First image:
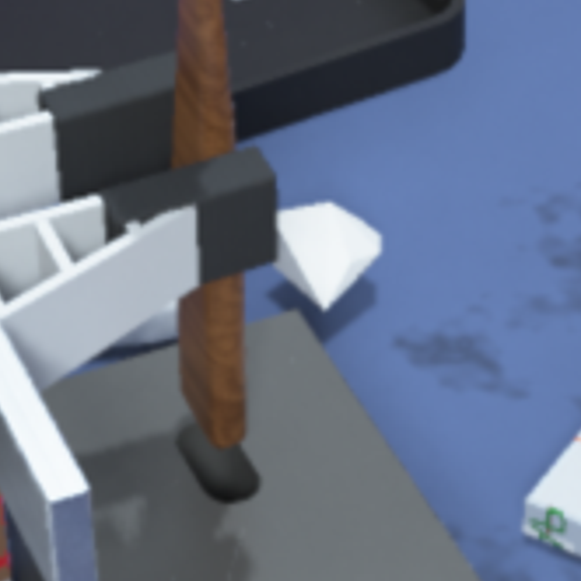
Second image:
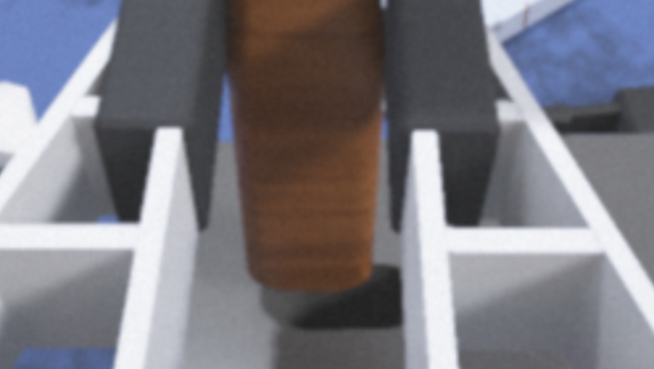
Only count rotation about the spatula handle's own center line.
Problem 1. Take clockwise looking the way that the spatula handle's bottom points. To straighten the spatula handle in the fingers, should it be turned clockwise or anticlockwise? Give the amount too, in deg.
0°
